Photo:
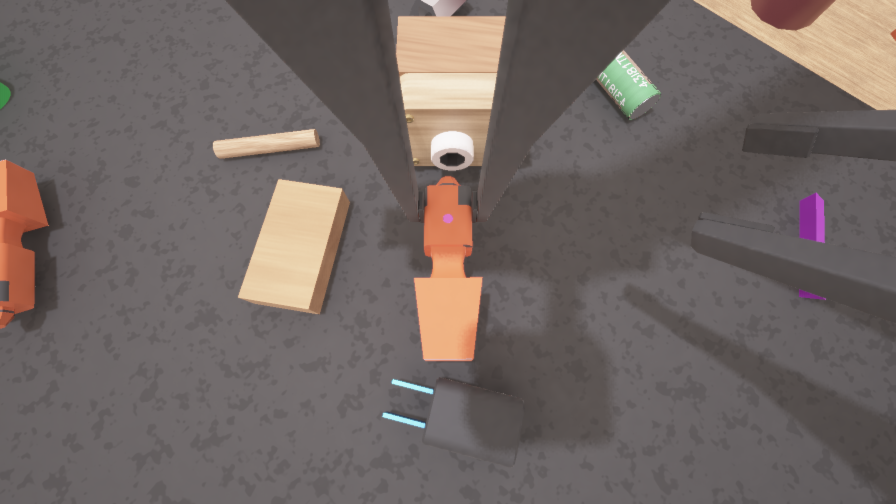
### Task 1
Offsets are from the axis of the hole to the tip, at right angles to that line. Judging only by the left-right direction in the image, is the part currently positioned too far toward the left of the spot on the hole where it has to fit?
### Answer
Yes
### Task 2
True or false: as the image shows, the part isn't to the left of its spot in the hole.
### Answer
False
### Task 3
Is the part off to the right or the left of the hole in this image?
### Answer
The left
